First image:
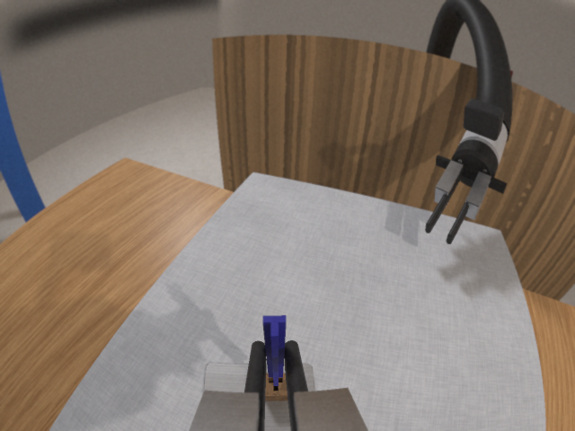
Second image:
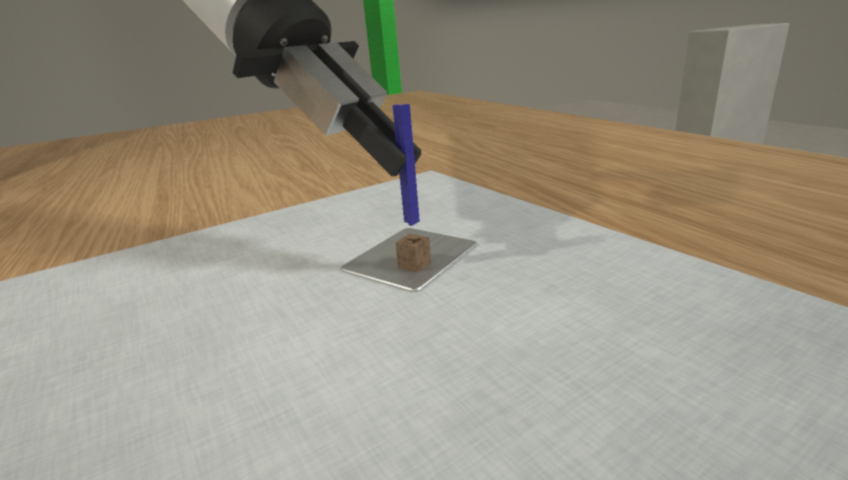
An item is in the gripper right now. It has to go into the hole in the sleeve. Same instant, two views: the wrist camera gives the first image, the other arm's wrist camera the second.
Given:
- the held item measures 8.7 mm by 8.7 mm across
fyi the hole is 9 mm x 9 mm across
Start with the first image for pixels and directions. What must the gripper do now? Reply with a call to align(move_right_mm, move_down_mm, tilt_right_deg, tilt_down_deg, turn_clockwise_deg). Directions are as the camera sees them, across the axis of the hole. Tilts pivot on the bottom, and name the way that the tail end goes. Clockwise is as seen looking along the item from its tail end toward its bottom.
align(-0.1, -0.1, 0, 0, 0)
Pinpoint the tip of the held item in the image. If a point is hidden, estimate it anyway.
[275, 379]
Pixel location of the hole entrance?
[275, 384]
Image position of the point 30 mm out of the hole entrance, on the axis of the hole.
[275, 371]
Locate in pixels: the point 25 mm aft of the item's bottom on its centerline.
[275, 367]
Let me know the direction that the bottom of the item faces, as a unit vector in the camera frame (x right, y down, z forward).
[-0.03, 0.79, 0.61]
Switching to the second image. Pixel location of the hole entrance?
[412, 239]
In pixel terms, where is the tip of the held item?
[410, 222]
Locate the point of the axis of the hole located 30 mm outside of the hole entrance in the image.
[408, 196]
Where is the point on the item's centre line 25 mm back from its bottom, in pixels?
[407, 185]
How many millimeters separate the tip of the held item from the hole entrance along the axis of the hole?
12.3 mm
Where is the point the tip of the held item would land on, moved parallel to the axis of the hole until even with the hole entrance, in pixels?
[412, 239]
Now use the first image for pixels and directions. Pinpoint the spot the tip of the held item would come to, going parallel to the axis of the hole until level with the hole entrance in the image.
[275, 384]
